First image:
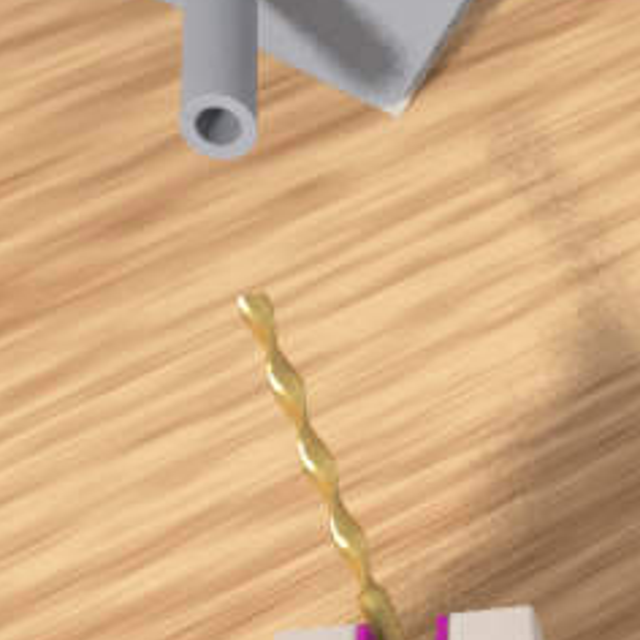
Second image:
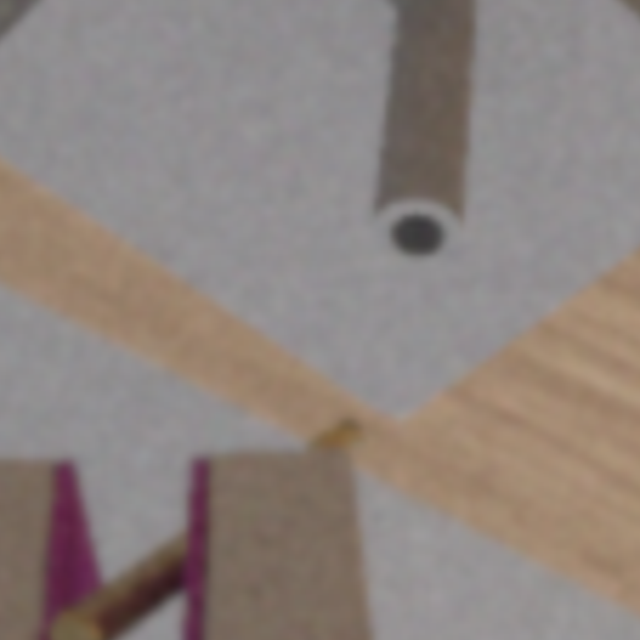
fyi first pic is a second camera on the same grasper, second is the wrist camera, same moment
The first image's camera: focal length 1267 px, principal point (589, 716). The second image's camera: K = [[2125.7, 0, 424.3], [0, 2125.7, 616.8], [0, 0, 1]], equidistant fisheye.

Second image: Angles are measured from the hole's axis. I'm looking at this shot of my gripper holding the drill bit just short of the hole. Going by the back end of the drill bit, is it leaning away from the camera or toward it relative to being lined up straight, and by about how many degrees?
Toward the camera, 32°
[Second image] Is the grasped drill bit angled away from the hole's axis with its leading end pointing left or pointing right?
right
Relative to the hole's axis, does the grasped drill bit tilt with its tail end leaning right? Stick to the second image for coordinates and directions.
no
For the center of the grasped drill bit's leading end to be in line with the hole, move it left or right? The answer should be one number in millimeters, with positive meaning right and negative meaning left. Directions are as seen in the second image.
3.5
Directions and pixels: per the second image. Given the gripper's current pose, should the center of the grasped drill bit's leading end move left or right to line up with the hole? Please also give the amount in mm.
right, 3.5 mm
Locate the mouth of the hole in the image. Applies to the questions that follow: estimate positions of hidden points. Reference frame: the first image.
(218, 127)
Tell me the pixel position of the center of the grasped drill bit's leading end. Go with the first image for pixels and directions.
(251, 296)
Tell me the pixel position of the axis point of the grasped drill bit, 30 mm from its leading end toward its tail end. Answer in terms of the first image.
(368, 585)
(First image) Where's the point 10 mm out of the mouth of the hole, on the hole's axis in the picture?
(217, 194)
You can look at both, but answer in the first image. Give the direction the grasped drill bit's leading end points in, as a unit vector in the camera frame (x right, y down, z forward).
[-0.36, -0.93, -0.10]
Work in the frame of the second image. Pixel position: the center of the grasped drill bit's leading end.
(356, 433)
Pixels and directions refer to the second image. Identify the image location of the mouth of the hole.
(417, 235)
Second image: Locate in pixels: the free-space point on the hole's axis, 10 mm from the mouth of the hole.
(410, 312)
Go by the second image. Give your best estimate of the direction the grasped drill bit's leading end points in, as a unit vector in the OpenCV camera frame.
[0.25, -0.28, 0.93]
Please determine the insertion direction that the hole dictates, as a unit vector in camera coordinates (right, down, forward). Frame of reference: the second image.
[0.05, -0.77, 0.64]
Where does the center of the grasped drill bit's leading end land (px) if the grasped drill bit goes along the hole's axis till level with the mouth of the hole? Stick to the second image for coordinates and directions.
(377, 231)
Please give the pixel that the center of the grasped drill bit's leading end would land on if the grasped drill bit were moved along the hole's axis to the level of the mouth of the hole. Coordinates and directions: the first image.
(251, 124)
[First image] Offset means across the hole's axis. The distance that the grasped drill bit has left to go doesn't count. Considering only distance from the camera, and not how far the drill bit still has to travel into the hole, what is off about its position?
It is too close to the camera
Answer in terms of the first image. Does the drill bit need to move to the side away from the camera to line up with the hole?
Yes
